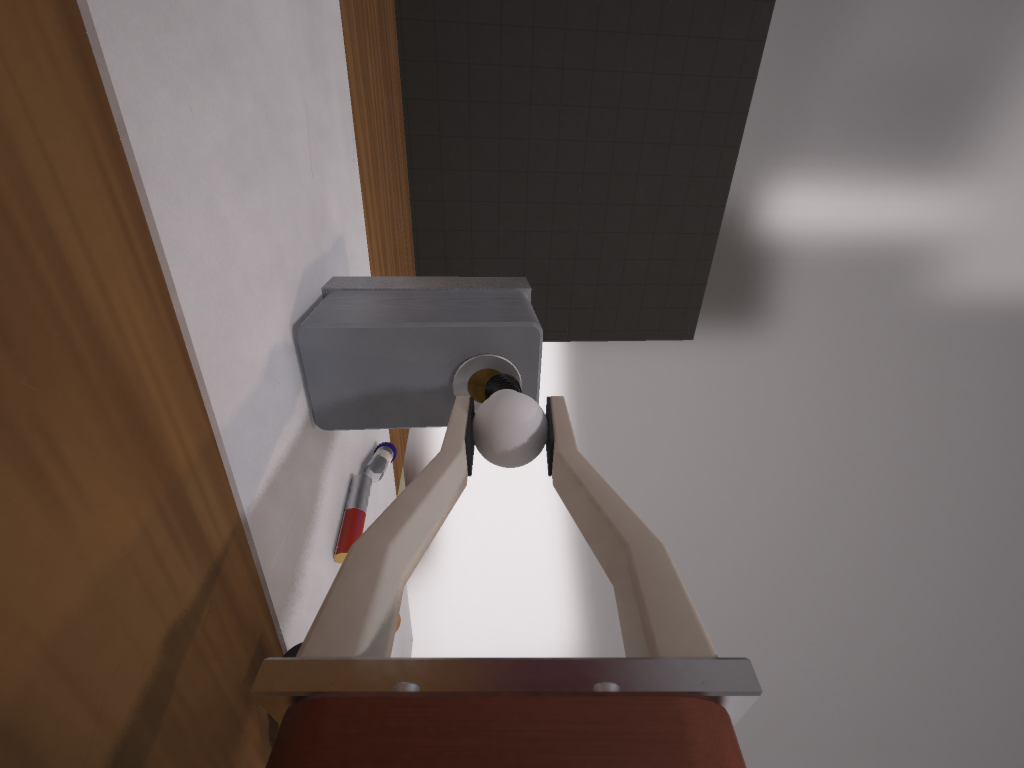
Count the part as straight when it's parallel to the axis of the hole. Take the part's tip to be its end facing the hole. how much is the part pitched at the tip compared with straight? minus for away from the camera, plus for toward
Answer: -2°
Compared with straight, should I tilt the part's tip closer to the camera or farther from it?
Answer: Closer to the camera.
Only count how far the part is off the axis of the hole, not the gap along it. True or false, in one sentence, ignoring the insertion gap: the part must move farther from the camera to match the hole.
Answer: False, it must not move farther from the camera.
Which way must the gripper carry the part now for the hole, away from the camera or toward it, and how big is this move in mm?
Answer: Toward the camera, 1 mm.
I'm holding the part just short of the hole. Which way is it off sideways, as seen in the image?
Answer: Right.
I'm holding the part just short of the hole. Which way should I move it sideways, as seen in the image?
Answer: Left.
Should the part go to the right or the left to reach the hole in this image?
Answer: The left
